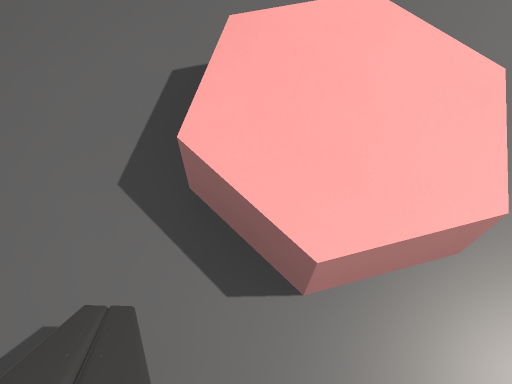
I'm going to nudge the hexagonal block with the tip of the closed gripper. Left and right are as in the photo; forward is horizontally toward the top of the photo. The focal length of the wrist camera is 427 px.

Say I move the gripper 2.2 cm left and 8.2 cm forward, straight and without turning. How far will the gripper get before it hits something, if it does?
All the way

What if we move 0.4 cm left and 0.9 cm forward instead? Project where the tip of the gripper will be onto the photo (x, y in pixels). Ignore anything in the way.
(102, 290)

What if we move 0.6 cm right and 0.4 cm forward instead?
(141, 313)

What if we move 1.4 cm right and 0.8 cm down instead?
(185, 337)
